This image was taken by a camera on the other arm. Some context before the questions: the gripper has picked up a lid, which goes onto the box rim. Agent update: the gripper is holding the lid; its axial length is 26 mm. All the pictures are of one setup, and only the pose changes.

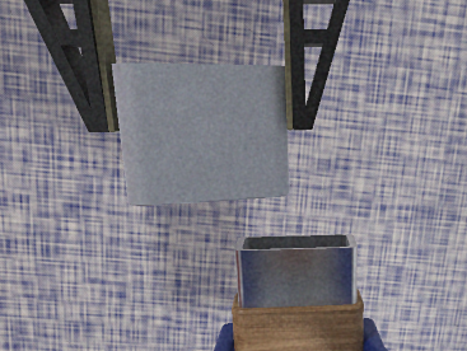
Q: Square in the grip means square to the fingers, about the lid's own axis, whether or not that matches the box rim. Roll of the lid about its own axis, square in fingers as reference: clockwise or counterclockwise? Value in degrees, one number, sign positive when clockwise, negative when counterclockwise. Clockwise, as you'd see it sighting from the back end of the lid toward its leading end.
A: -17
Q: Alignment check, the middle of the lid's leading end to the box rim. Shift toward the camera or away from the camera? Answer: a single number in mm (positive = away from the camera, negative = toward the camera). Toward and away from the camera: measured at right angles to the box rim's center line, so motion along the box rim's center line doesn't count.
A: 1.2
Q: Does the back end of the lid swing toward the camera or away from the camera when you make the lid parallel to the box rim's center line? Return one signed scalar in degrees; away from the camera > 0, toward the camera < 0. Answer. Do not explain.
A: -3
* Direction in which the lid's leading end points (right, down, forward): [0.01, 0.96, 0.28]

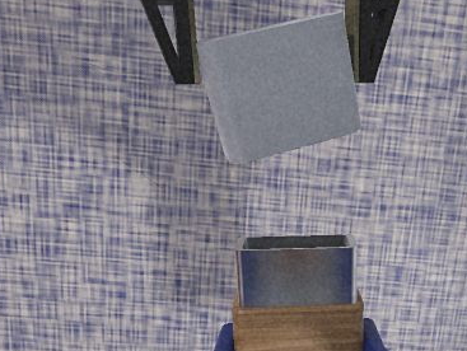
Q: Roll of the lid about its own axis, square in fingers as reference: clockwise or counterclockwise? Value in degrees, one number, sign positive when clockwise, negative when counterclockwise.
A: 0
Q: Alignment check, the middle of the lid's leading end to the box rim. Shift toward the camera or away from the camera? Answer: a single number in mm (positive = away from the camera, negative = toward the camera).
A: -15.2
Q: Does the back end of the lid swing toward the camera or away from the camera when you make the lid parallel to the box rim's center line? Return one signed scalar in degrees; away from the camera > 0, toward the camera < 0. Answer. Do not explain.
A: 8
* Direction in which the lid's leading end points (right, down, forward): [0.18, 0.87, 0.45]

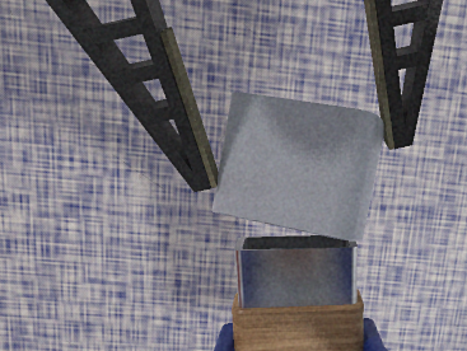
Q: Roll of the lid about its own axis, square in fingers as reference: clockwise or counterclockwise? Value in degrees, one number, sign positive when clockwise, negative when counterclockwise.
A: 17
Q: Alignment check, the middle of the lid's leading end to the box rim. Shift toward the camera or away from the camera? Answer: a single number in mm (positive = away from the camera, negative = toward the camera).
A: 1.7
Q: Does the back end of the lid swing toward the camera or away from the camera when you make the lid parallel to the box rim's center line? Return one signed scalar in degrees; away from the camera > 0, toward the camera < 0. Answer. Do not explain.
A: -12
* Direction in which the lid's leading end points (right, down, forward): [-0.19, 0.98, 0.10]

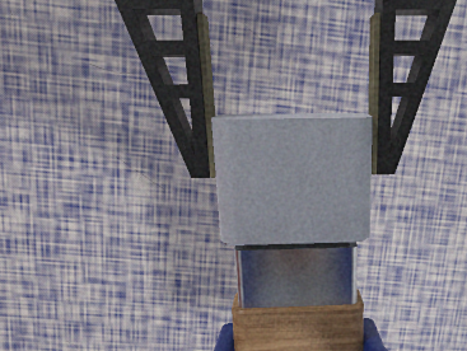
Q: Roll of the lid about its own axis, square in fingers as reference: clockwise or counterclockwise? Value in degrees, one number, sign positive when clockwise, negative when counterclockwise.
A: 0
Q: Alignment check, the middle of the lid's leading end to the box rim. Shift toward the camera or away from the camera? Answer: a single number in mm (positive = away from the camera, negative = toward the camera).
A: 0.0
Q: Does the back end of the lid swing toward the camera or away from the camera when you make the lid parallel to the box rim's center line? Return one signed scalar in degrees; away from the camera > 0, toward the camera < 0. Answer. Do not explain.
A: 0
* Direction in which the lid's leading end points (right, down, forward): [0.01, 0.95, 0.32]

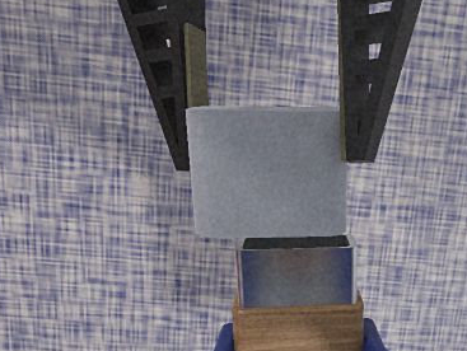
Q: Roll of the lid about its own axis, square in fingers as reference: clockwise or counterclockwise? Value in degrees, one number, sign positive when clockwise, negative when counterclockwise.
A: -26
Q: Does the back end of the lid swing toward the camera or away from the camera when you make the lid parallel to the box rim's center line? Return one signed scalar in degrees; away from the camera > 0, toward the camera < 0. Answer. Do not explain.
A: 0
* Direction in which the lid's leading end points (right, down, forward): [-0.01, 0.94, 0.33]

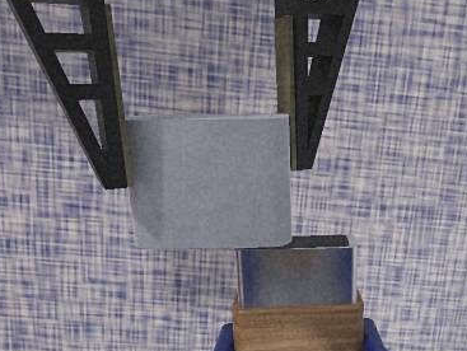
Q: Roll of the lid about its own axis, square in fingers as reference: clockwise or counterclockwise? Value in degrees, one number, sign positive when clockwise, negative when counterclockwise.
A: 28
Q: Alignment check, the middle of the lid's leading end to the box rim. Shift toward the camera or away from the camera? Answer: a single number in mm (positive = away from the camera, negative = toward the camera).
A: 1.2
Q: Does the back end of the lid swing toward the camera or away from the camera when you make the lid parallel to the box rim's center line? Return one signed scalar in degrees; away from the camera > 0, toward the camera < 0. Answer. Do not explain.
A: 0
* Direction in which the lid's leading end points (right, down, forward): [0.01, 0.95, 0.32]

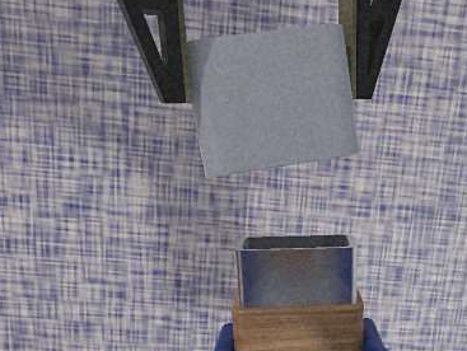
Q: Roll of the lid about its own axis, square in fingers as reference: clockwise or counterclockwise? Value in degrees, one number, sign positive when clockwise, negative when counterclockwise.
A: 16
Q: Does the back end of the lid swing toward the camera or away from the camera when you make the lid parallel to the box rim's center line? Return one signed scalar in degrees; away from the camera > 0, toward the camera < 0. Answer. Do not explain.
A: -8
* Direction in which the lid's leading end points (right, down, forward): [0.15, 0.97, 0.19]

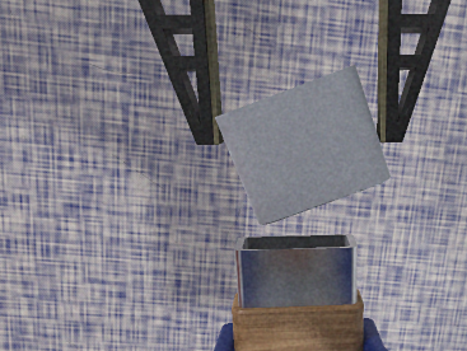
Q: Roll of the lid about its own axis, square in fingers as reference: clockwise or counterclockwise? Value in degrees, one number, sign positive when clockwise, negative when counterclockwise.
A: 0
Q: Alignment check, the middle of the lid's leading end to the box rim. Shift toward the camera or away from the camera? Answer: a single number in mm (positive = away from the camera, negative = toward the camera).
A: -9.5
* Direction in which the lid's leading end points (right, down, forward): [0.33, 0.89, 0.31]
